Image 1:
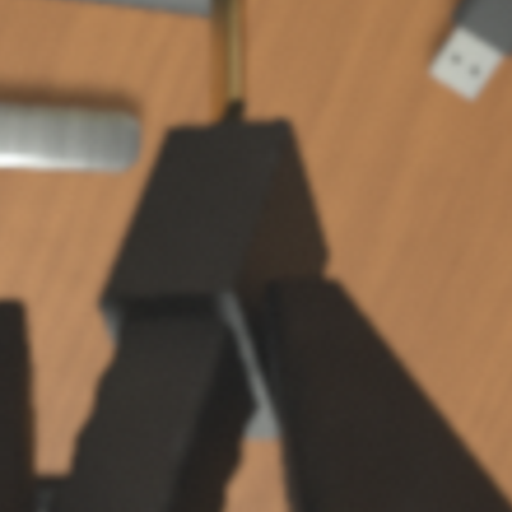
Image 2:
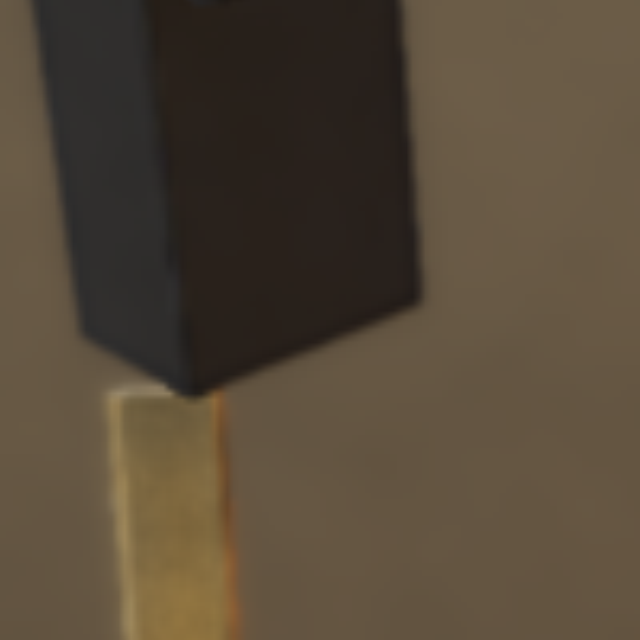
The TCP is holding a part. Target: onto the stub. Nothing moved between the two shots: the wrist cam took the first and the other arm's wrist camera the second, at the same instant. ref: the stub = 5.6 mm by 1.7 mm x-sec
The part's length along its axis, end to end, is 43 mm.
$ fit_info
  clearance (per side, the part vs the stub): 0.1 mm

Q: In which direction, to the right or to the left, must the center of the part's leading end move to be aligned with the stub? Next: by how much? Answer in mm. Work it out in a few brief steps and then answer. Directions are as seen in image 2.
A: Leading end at (252, 323), stub at (164, 389)
Gap along the axis ≈ 2.2 mm
Pushed straight on, it lands at (254, 370)
Its miss has a component of 91.5 px to the right
Scale that way ≈ 21.36 px/mm
Offset = 91.5 / 21.36 = 4.3 mm
Final answer: left, 4.3 mm
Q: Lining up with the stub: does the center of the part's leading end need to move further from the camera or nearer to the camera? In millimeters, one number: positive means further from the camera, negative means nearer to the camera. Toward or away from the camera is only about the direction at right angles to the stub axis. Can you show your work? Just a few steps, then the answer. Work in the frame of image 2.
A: Image 2: leading end at (252, 323), stub at (164, 389)
Image 1: leading end at (250, 191), stub at (228, 124)
Let g be the gap along the axis, d the offset away from image 2's camera, and s the offset to the right in image 2
s ≈ 4.3 mm
In image 2 it looks 2.8 mm out along the axis: 0.98 g + 0.19 d = 2.8
In image 1 it looks 1.5 mm across the axis (right is positive): 0.95 d - 0.3 s = 1.5
Solving: g = 2.3 mm, d = 2.9 mm
Final answer: -2.9
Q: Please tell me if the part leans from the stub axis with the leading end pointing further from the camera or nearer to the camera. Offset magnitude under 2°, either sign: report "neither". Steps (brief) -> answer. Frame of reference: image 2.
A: If it were straight, the part would be seen about 80° from end-on
It's seen about 65° from end-on
Its rear end leans 80 - 65 = 15° nearer to the camera, so its leading end points further from the camera
Final answer: further
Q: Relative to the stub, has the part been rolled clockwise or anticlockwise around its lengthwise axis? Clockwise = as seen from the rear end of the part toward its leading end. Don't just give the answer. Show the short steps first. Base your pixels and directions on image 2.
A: Across its leading end, its midline runs from (129, 372) to (369, 275)
Matched to the stub, that would run from (106, 341) to (398, 305)
So it's rolled about 32° anticlockwise
Final answer: anticlockwise
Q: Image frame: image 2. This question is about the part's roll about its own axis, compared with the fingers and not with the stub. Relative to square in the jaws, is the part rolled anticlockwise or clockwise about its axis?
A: anticlockwise
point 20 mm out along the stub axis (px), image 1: (231, 334)
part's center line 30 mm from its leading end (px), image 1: (149, 478)
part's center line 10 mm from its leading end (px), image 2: (229, 120)
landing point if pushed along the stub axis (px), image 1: (249, 170)
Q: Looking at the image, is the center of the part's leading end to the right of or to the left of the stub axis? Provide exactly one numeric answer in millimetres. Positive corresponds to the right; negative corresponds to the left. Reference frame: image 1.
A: 1.5
